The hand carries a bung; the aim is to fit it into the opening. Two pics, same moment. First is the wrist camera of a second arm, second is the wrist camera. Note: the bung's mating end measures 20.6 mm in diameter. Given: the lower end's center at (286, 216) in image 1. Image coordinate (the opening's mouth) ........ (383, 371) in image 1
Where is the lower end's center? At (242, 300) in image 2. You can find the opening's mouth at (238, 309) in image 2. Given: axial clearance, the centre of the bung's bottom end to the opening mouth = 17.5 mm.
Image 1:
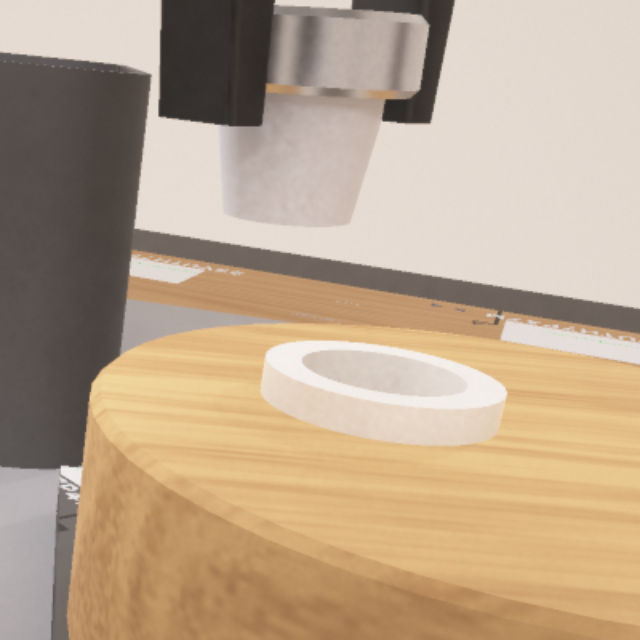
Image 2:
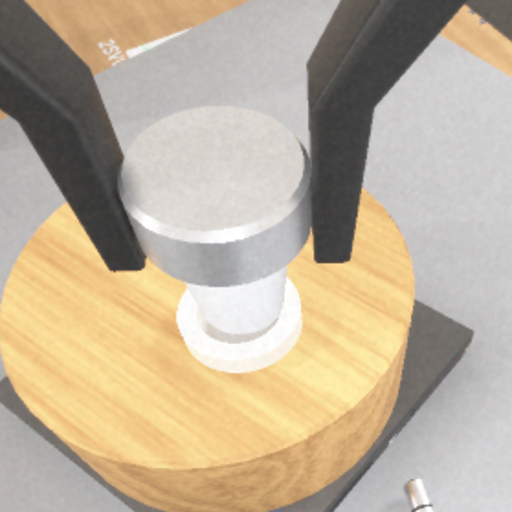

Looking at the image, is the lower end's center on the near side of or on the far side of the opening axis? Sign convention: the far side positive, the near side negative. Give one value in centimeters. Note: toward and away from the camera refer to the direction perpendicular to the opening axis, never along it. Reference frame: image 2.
-1.64

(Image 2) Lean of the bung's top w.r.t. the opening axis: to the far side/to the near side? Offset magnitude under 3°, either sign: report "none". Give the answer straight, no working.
none
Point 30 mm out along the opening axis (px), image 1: (429, 133)
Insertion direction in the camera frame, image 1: [-0.10, 0.94, 0.32]
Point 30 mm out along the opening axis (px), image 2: (204, 182)
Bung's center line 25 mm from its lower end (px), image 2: (213, 167)
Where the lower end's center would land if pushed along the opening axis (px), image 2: (257, 360)
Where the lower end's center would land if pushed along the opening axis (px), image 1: (266, 344)

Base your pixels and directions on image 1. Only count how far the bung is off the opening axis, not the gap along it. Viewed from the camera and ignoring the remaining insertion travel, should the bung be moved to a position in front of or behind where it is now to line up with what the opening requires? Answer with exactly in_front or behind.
in_front

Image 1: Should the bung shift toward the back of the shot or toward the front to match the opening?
Toward the front

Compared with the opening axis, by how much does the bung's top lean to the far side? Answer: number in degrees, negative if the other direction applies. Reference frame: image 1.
-1
